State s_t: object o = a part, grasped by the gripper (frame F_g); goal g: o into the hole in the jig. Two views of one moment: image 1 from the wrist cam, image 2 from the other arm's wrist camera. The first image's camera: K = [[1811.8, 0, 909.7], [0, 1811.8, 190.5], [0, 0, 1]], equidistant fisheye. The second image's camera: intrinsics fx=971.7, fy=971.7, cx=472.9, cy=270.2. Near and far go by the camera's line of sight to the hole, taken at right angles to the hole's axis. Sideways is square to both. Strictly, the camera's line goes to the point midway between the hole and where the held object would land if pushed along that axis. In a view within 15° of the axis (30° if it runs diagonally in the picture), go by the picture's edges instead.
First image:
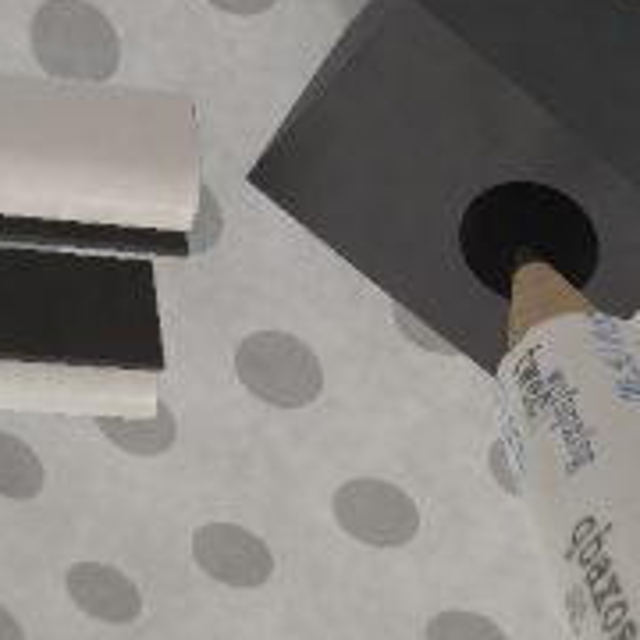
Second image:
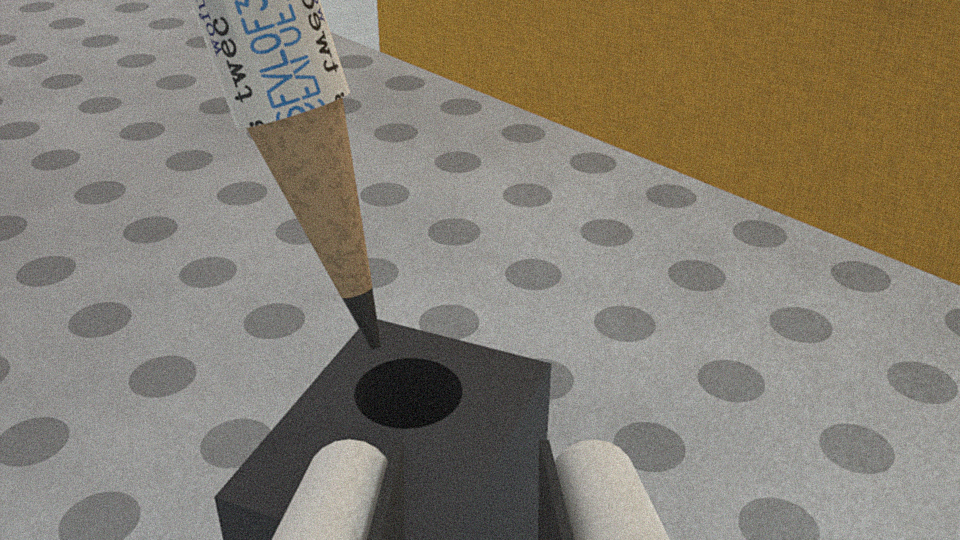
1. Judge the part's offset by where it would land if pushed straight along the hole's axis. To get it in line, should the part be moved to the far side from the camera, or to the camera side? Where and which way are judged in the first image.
To the far side from the camera, 5 mm.
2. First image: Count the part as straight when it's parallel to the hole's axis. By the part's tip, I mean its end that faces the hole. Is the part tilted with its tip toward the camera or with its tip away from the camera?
It's tilted 17° with its tip away from the camera.
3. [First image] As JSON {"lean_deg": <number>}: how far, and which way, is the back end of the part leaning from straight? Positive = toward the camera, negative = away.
{"lean_deg": 17}
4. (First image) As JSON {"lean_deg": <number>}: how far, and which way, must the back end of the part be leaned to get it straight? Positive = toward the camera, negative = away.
{"lean_deg": -17}
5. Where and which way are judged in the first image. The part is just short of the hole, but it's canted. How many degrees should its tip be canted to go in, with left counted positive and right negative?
-15°
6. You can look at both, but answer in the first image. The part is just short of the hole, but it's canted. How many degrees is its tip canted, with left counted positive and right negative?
+15°
